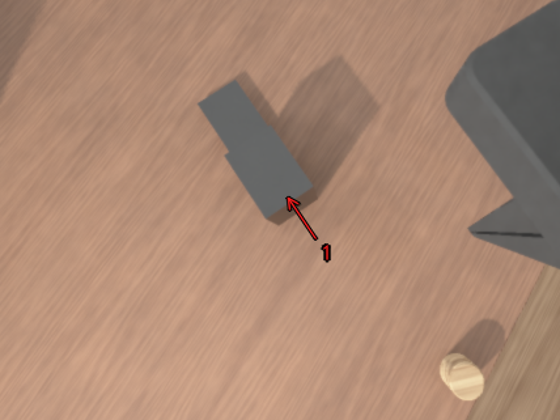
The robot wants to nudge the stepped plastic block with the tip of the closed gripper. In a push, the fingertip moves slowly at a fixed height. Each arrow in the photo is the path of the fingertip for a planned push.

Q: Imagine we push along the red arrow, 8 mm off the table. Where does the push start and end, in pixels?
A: From (315, 238) to (288, 198)

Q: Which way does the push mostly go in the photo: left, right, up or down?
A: up

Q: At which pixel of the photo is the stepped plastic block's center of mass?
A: (268, 169)

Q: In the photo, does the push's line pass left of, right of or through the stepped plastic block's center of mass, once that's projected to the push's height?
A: Through it

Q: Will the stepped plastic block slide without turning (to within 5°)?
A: Yes
